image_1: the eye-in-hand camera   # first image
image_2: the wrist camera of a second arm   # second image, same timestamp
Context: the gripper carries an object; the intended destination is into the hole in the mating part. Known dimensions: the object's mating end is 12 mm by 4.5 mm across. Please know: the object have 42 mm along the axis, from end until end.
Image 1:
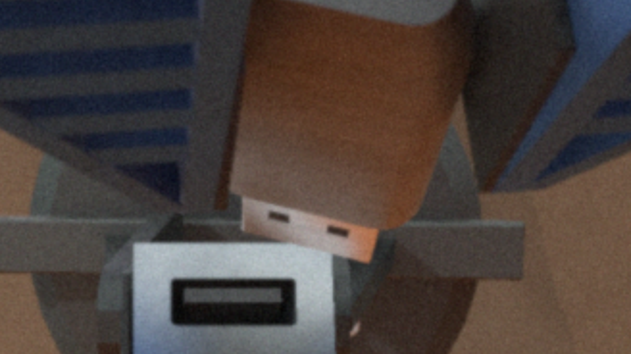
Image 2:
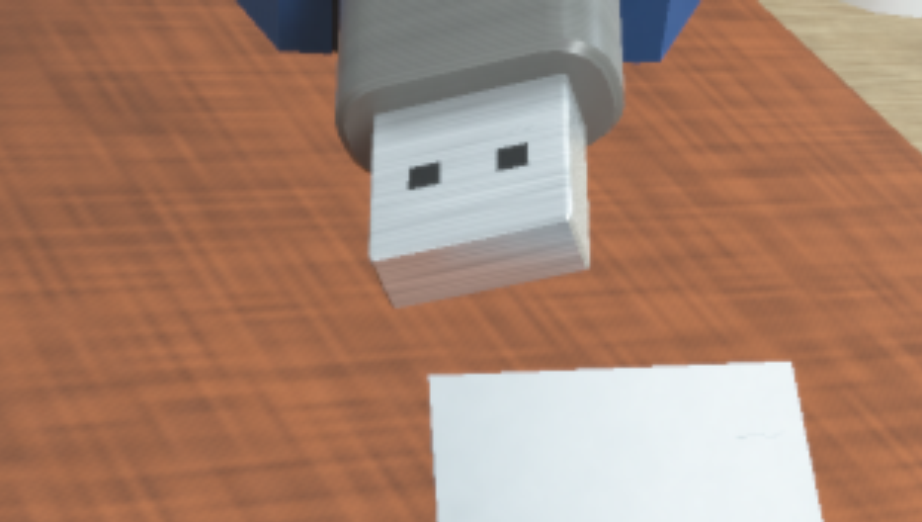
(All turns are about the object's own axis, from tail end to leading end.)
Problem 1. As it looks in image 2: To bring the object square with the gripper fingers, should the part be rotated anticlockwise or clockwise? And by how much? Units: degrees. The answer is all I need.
Clockwise, 21°

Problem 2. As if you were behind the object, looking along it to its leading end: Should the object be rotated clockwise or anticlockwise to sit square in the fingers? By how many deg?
Anticlockwise, 21°

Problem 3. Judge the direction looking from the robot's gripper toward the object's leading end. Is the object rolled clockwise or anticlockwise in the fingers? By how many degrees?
Clockwise, 21°

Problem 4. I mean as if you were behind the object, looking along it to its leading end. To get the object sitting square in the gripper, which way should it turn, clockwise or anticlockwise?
Anticlockwise
